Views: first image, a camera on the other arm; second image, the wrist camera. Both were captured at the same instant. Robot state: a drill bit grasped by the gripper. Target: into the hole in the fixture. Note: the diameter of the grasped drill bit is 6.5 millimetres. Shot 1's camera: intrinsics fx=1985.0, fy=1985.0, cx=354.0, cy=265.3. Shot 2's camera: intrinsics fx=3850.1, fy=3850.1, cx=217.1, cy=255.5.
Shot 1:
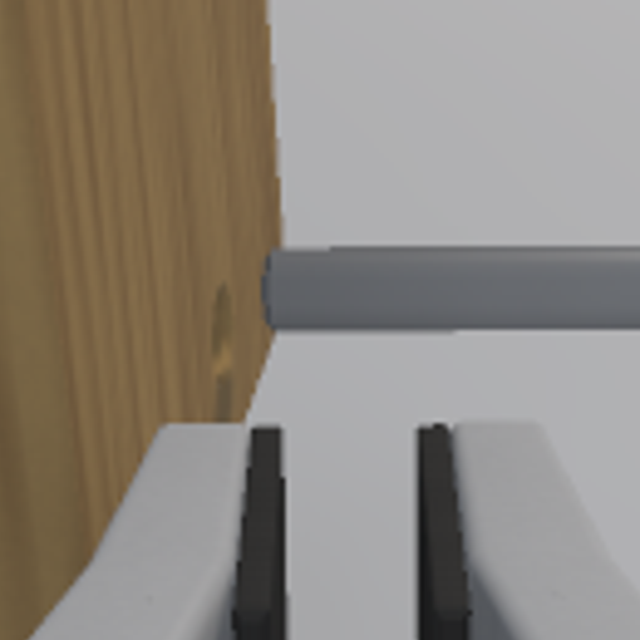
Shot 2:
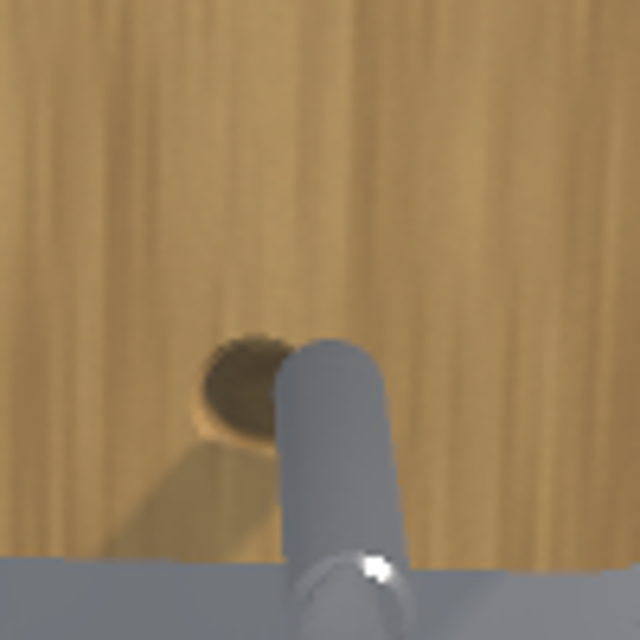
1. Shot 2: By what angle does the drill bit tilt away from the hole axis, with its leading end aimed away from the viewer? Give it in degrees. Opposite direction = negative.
-0.1
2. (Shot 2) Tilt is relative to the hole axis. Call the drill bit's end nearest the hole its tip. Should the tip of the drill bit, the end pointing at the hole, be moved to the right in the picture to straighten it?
Yes
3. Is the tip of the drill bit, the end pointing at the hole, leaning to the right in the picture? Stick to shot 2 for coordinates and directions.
No
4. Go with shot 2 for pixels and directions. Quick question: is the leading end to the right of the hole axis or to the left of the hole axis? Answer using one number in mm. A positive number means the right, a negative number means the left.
4.2
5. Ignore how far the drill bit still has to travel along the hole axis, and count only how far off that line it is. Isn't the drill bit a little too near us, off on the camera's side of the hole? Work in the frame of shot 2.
Yes
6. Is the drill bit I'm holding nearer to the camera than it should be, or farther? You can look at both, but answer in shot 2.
It's nearer than it should be.
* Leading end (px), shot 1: x=266, y=289
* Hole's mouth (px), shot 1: x=222, y=336
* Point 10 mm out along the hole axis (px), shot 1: x=353, y=338
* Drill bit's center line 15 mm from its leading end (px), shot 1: x=460, y=288
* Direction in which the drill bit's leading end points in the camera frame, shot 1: [-1.00, 0.01, 0.09]
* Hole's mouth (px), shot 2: x=257, y=400
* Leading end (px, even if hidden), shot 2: x=328, y=387
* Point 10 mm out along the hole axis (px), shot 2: x=252, y=462
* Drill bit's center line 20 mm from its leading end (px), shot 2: x=341, y=519
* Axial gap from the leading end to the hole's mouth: 2.8 mm
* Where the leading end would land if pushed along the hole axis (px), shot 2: x=328, y=371
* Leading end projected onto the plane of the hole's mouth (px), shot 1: x=231, y=289
